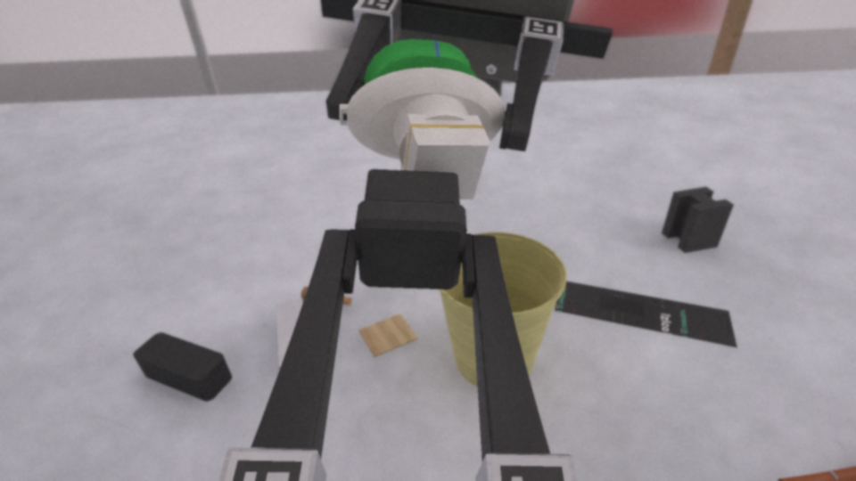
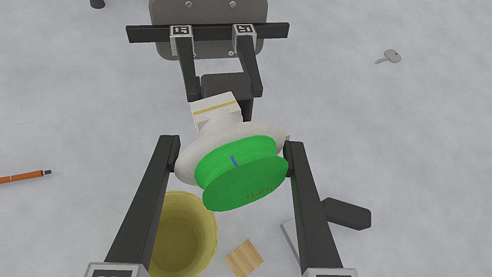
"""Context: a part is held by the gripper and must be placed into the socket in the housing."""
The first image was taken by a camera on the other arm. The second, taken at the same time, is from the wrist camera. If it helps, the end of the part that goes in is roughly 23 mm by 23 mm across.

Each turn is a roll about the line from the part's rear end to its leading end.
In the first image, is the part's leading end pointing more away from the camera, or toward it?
toward
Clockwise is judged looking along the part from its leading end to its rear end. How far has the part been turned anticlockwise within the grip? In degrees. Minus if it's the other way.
-5
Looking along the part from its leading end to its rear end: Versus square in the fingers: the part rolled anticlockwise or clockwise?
clockwise
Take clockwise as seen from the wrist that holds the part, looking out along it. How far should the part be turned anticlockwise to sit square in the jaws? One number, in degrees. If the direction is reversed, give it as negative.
-5
